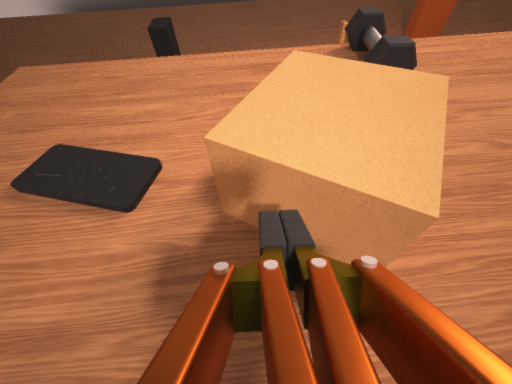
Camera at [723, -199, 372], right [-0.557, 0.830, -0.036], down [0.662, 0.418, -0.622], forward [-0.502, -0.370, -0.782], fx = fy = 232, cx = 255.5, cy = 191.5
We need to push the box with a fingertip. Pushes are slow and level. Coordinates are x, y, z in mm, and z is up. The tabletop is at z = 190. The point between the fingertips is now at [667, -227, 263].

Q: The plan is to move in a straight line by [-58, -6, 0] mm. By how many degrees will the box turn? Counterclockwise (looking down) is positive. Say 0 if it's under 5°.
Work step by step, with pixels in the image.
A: The push goes from [278, 228] to [314, 160].
In the image, it goes mostly up.
The center of mass is at [327, 148]. Projected to the push's height, it's at [335, 120].
The push's line passes through the center of mass.
Pushing up, through the center of mass, slides it with almost no turn.
Answer: 0

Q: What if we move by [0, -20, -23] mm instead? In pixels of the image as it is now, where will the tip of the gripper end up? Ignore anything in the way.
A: [249, 231]

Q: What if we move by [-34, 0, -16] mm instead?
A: [304, 202]
